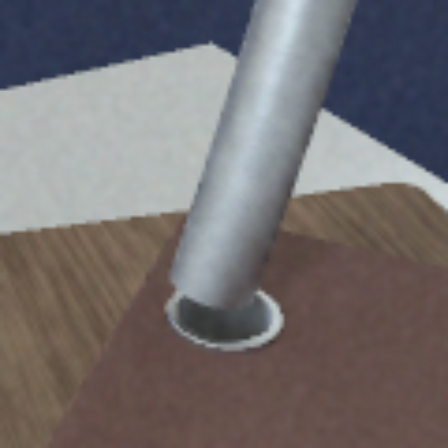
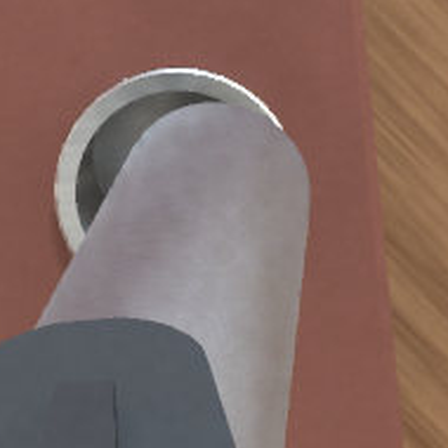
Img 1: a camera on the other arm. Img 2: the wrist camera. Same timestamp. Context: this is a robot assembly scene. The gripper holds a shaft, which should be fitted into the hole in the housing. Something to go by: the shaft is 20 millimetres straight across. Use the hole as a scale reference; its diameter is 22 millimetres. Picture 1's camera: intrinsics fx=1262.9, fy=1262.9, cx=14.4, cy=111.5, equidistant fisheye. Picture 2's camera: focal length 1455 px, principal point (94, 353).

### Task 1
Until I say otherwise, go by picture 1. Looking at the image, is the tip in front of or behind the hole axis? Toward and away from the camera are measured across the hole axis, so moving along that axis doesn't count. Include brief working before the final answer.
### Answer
Tip at (211, 286), hole at (225, 311)
Gap along the axis ≈ 5.8 mm
Pushed straight in, it lands at (208, 307)
Its miss has a component of 2.2 px away from the viewer
Scale that way ≈ 2.52 px/mm
Offset = 2.2 / 2.52 = 0.9 mm
Final answer: Behind
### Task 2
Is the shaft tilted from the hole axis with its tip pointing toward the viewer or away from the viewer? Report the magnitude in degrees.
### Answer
7° toward
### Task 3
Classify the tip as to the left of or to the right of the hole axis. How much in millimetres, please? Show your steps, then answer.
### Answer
Tip at (211, 286), hole at (225, 311)
Gap along the axis ≈ 5.8 mm
Pushed straight in, it lands at (208, 307)
Its miss has a component of 16.9 px to the left
Scale that way ≈ 4.4 px/mm
Offset = 16.9 / 4.4 = 3.8 mm
Final answer: 3.8 mm left
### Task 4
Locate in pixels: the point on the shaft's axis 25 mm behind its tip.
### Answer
(245, 187)
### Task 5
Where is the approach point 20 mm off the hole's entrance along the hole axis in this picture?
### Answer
(236, 237)
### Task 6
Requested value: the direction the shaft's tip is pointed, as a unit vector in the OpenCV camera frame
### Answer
[-0.23, 0.90, 0.36]
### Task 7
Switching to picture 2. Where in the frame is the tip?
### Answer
(214, 196)
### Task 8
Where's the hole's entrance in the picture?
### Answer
(176, 193)
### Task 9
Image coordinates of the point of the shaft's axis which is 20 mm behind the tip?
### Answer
(194, 259)
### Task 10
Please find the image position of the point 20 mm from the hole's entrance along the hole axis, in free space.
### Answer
(178, 218)
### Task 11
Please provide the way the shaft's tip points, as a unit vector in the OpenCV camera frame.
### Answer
[0.17, -0.39, 0.91]
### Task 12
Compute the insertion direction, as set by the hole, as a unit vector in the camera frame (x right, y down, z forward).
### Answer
[0.04, -0.23, 0.97]
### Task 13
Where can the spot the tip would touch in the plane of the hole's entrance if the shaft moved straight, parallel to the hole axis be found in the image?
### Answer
(212, 189)
